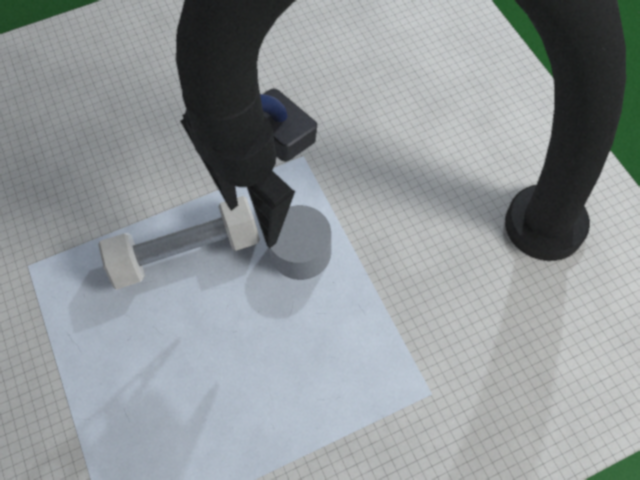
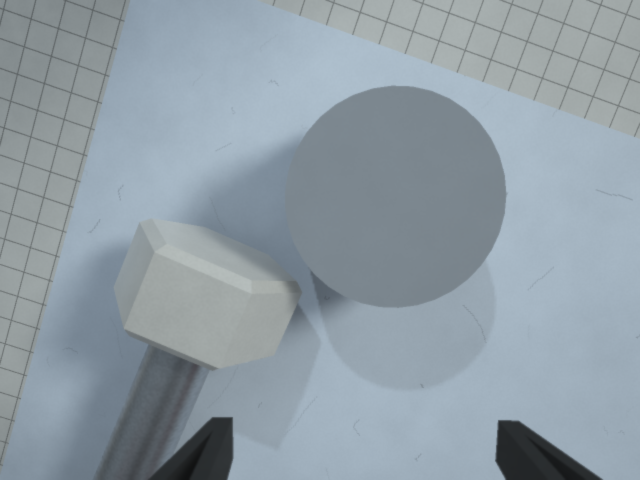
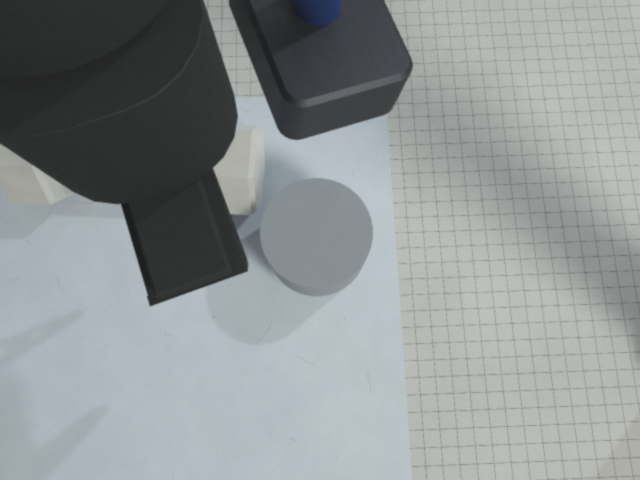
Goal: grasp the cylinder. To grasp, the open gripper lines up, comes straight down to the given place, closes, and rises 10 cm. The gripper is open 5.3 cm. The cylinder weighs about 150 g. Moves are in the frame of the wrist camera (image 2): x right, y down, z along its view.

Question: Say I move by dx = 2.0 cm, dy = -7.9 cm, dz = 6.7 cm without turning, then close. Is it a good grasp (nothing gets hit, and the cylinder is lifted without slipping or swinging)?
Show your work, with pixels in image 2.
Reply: Open fingertips: (327, 124) and (482, 126)
Their height above the table: 2.7 cm
Way in: a finger hits the cylinder at (329, 109).
Answer: No
